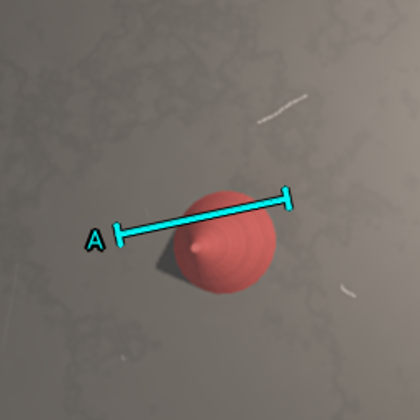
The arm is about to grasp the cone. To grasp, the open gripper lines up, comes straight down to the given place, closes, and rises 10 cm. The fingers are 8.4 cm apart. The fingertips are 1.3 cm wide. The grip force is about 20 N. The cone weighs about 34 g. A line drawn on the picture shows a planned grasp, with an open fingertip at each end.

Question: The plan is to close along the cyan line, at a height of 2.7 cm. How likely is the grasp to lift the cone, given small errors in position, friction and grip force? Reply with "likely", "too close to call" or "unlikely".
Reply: unlikely
